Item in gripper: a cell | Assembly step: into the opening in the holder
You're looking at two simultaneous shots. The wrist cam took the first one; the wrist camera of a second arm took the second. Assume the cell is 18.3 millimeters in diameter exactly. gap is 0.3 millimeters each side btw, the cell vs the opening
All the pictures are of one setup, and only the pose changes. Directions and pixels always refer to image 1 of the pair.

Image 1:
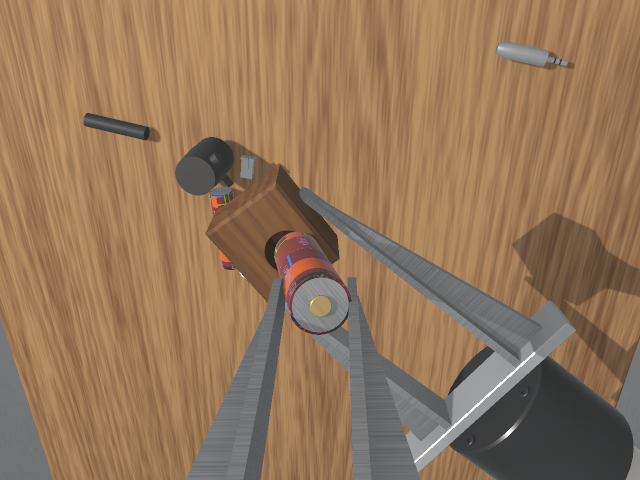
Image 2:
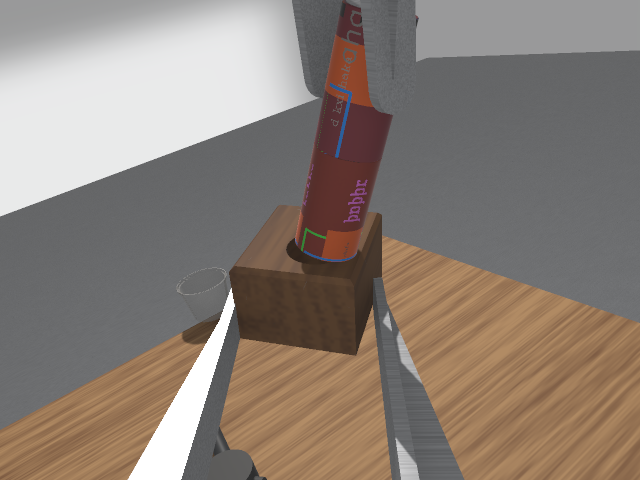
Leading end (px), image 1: [297, 253]

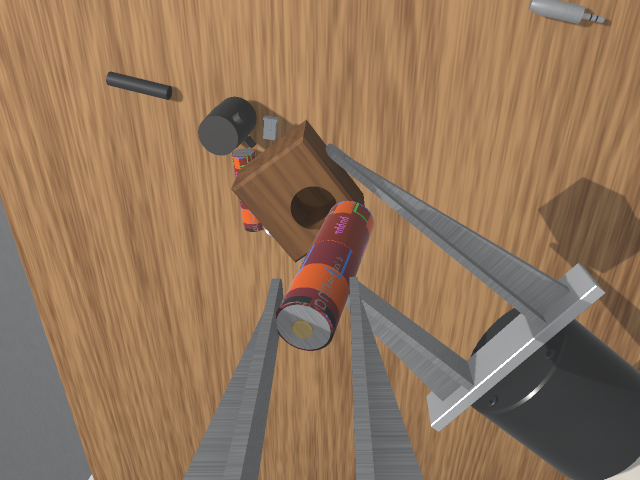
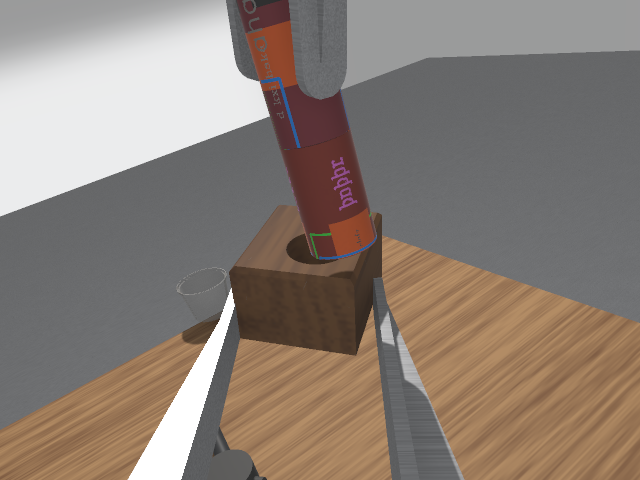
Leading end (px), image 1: [350, 221]

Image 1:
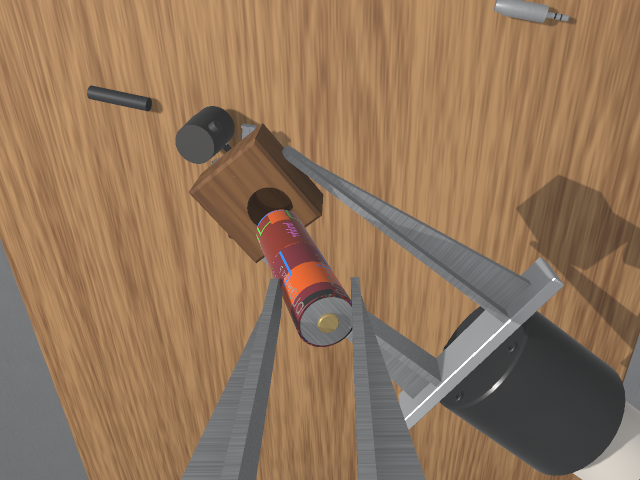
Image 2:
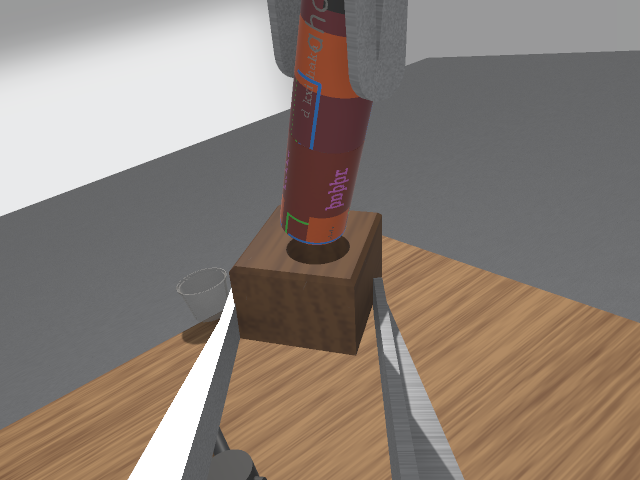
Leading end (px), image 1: [279, 230]

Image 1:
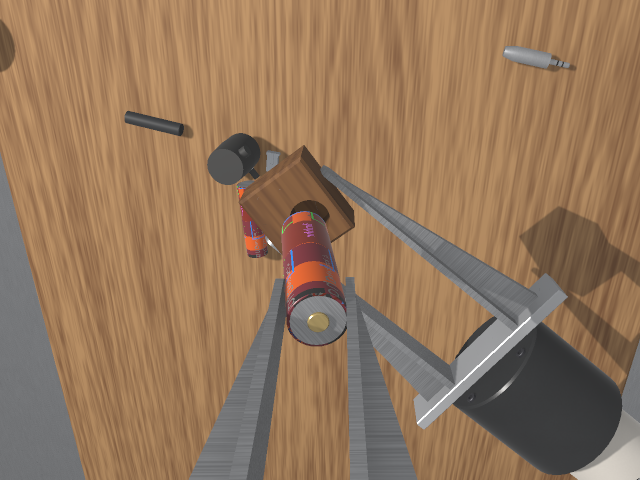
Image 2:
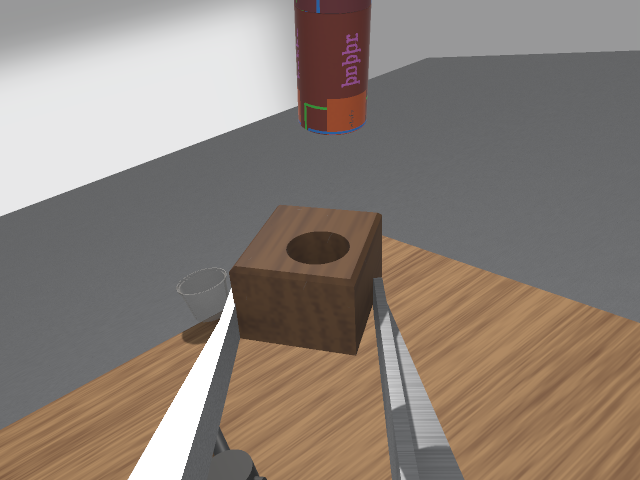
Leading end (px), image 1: [304, 232]

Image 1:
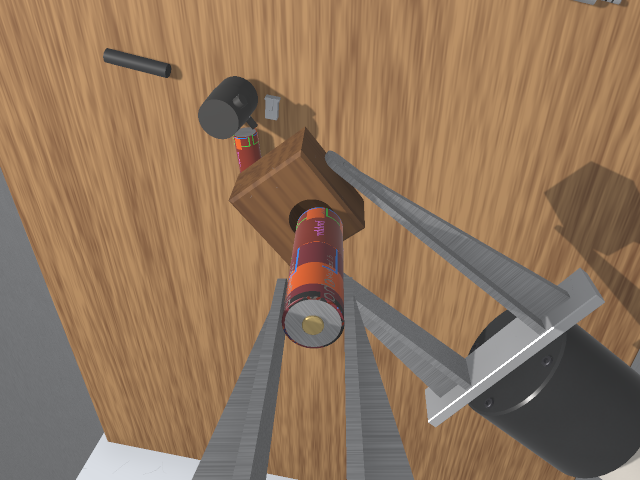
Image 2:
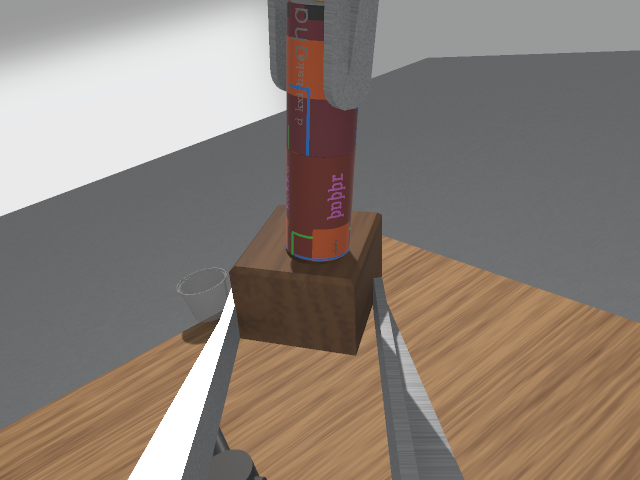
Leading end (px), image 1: [319, 228]

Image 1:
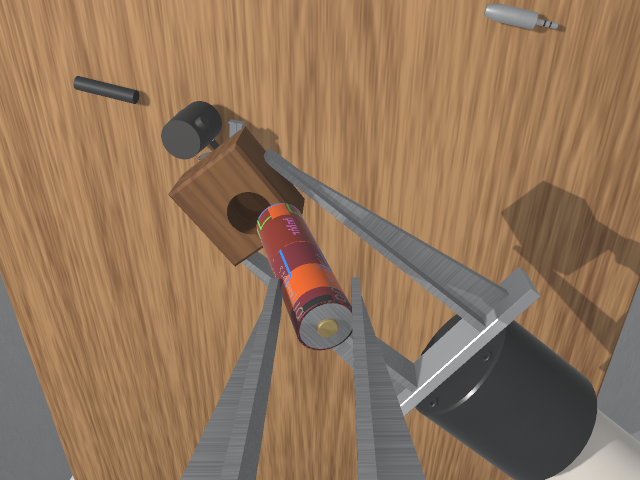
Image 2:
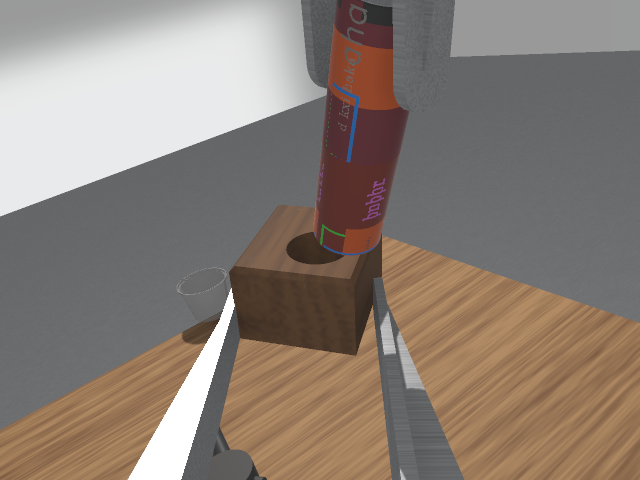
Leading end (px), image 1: [279, 223]
